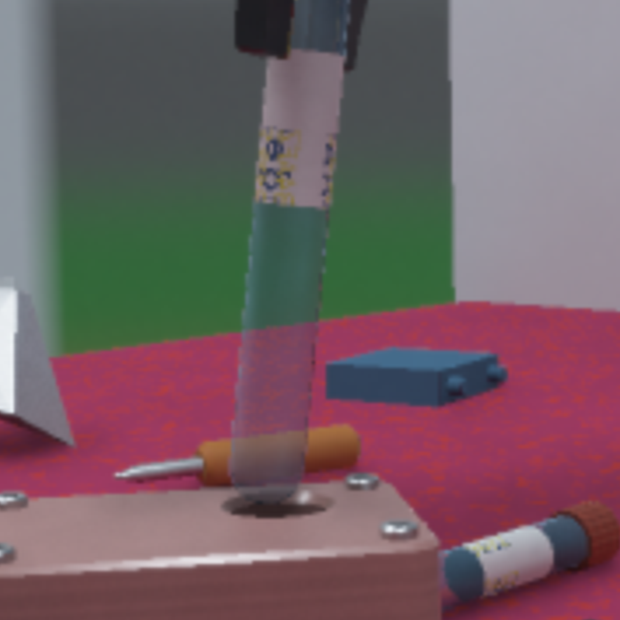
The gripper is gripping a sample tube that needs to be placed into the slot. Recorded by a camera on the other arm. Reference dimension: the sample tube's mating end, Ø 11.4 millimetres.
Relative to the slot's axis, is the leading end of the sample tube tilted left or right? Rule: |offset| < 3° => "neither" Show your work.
Leading end at (263, 503)
50 mm back along its center line: (294, 178)
If it were straight, that would be at (255, 176)
The difference has a component of 39.0 px right
At about 6.61 px/mm, that's 39.0 / 6.61 = 5.9 mm
Its rear end leans asin(5.9 / 50) = 7° that way, so its leading end points left
Answer: Left
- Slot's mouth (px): (277, 504)
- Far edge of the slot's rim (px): (277, 493)
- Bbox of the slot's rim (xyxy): [229, 493, 326, 515]
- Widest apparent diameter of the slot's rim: 98 px
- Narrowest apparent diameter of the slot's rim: 22 px
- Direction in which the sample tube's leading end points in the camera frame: [-0.10, 0.99, 0.04]
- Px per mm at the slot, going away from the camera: 1.5
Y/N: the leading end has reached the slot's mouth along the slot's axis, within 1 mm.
Yes
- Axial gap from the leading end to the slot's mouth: 0.3 mm
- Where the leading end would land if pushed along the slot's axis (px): (263, 505)
